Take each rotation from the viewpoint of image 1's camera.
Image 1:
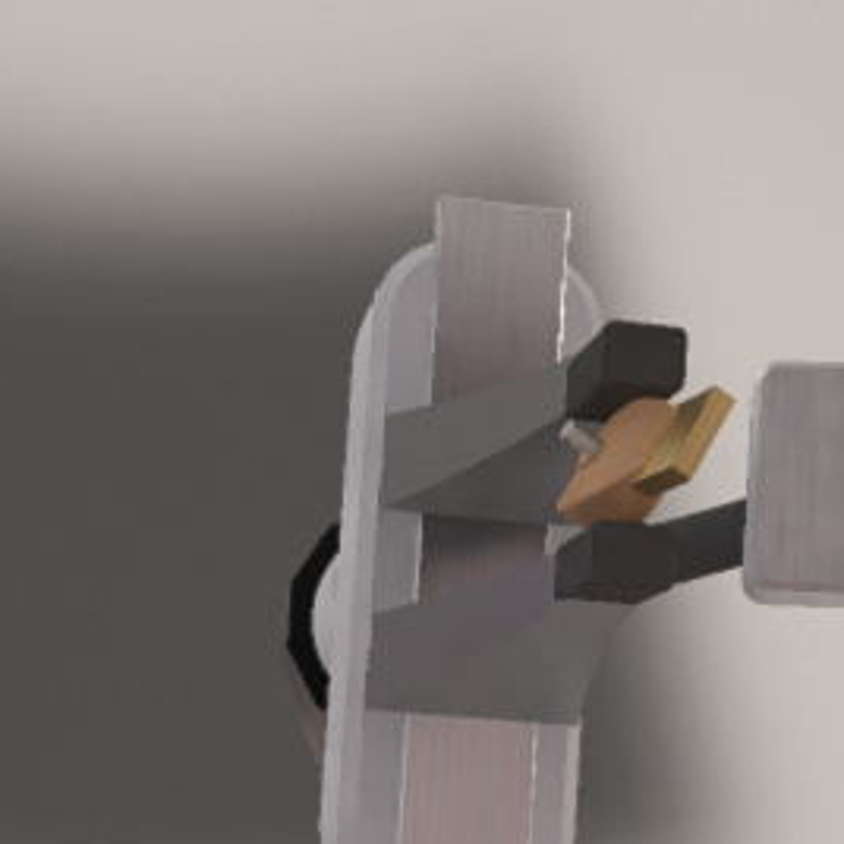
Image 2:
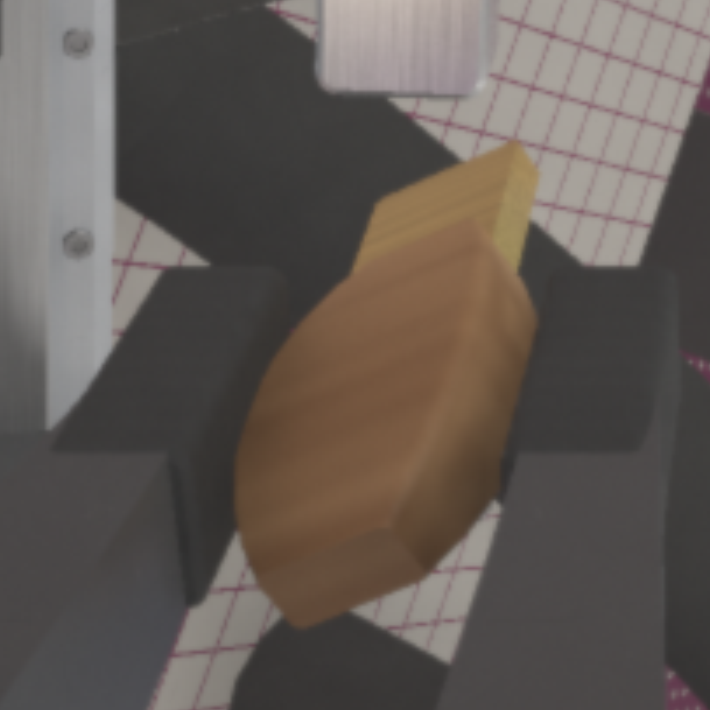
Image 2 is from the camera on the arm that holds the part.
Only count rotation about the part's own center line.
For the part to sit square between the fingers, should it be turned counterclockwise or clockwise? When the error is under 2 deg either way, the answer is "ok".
Counterclockwise
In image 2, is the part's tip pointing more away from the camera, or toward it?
Away
